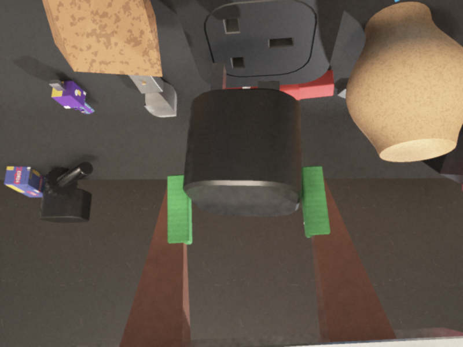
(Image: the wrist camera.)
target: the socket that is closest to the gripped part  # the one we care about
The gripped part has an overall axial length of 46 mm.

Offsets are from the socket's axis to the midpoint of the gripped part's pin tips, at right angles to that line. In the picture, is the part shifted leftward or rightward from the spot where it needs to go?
It's shifted leftward.

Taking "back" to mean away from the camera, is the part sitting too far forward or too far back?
too far back

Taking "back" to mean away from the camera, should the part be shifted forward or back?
forward

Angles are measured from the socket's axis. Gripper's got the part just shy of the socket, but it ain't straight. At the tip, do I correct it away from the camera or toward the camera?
Toward

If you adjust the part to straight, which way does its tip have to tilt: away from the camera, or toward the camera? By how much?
Toward the camera, 1.8 degrees

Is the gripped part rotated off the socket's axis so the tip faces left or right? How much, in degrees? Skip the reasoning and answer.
2.8 deg right

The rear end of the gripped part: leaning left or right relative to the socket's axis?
left

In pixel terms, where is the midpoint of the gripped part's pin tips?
[248, 83]

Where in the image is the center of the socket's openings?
[260, 44]

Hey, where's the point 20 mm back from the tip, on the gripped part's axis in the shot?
[247, 132]

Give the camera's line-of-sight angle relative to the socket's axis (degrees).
54.1

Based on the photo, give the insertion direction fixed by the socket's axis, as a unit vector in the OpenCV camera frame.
[0.00, -0.96, 0.28]

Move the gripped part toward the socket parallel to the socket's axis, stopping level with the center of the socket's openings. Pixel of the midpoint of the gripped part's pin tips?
[248, 54]

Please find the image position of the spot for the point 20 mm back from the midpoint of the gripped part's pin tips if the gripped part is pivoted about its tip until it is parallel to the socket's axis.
[249, 132]
